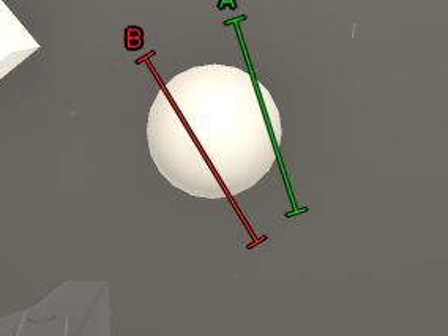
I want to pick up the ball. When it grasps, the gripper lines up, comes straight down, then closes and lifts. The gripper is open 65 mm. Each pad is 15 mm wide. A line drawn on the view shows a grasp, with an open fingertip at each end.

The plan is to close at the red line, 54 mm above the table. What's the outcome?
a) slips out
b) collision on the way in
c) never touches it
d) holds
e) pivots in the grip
c
